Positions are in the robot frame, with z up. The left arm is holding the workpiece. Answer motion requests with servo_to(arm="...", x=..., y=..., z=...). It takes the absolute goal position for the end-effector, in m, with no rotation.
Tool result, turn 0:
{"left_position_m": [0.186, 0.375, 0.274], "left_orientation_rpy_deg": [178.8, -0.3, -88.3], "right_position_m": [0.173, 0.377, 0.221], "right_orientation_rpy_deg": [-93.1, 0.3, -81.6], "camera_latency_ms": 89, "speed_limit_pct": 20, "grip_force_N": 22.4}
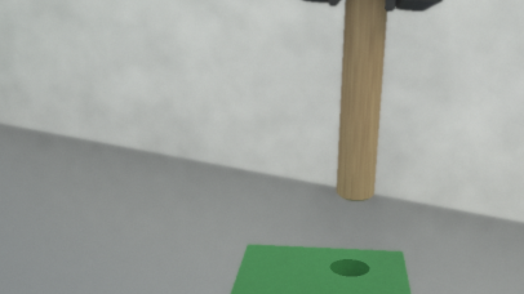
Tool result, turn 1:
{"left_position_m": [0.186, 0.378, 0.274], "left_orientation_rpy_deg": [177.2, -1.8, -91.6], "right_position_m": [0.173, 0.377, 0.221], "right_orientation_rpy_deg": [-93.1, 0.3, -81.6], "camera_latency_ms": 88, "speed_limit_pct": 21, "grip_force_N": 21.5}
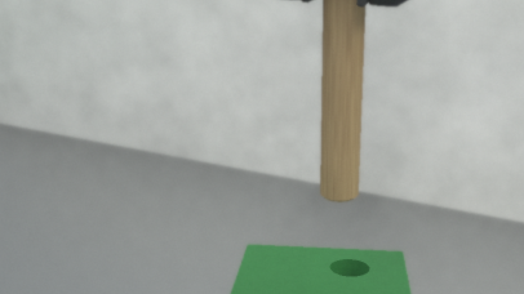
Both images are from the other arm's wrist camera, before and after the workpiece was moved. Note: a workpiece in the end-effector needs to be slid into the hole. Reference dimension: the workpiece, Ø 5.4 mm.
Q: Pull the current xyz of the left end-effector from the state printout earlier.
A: [0.186, 0.378, 0.274]
